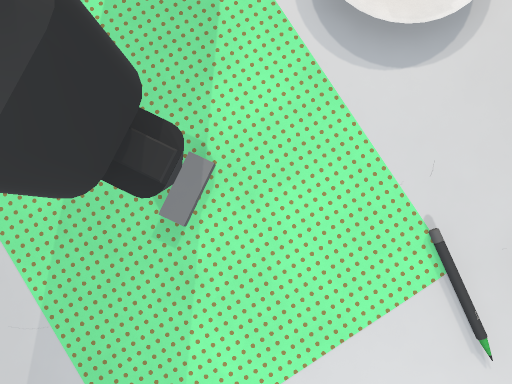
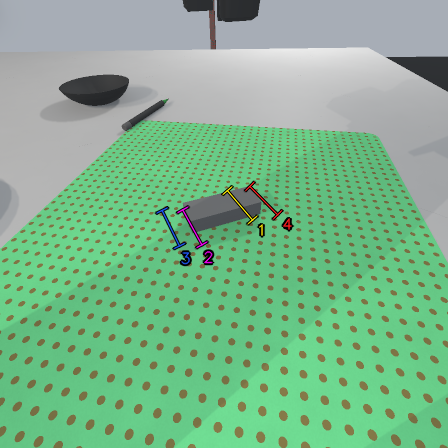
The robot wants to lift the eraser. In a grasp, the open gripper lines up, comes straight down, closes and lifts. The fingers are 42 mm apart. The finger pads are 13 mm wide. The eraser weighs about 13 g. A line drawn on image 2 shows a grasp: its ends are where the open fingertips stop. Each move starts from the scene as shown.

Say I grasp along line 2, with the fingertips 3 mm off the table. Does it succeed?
Yes

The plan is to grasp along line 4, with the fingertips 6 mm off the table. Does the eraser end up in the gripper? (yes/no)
no

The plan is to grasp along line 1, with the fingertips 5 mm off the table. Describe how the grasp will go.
It's held firmly, and lifts cleanly.
